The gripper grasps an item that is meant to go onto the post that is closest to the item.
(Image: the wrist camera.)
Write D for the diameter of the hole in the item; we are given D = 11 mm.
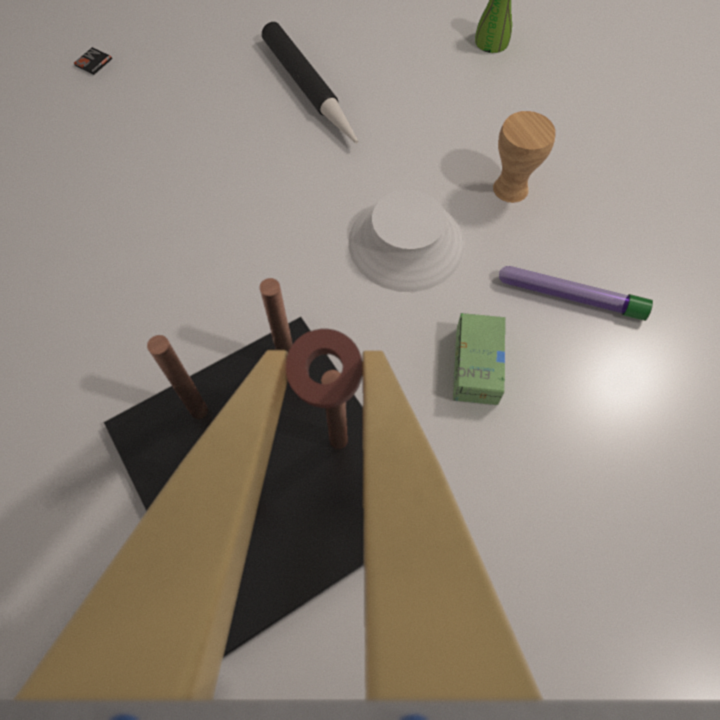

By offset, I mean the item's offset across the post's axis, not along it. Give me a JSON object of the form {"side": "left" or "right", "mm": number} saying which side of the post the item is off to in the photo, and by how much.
{"side": "left", "mm": 1.9}
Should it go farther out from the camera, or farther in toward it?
Farther out from the camera, 3.9 mm.
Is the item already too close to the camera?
Yes
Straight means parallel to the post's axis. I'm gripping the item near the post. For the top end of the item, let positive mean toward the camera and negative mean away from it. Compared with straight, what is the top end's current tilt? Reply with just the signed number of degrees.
15
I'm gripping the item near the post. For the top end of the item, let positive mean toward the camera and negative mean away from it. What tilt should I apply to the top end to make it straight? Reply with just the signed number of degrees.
-15
